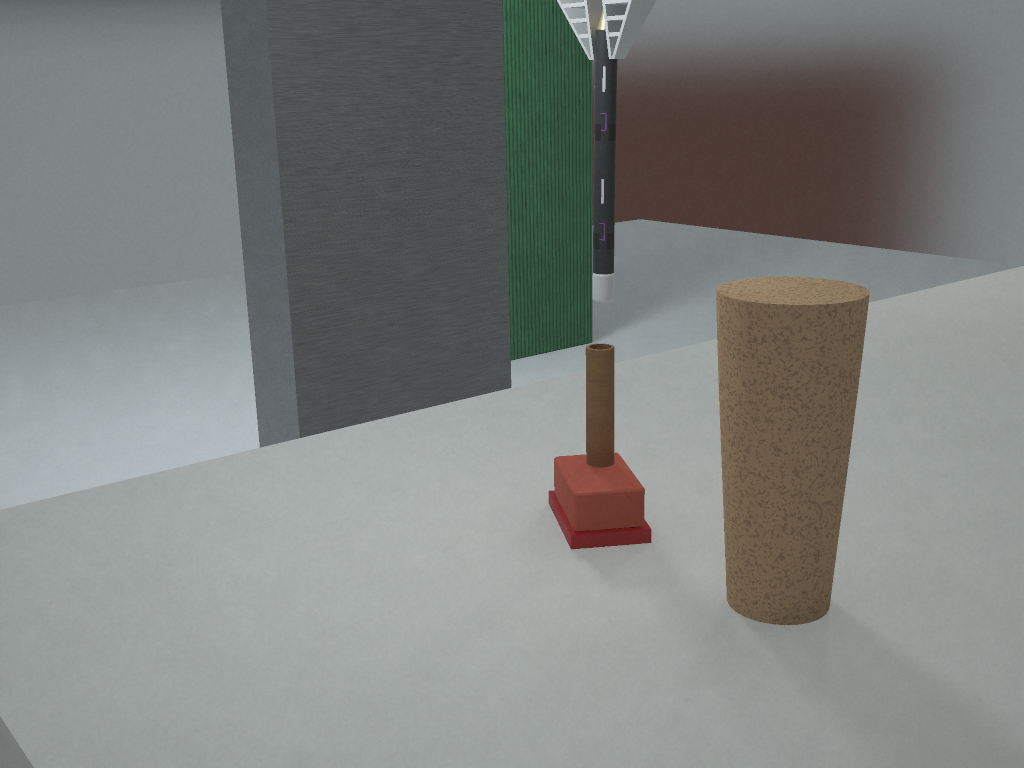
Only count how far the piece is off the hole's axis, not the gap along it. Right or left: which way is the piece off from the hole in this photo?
It's off to the right.
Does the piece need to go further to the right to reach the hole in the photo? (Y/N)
N
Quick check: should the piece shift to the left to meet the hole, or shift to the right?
It should shift to the left.
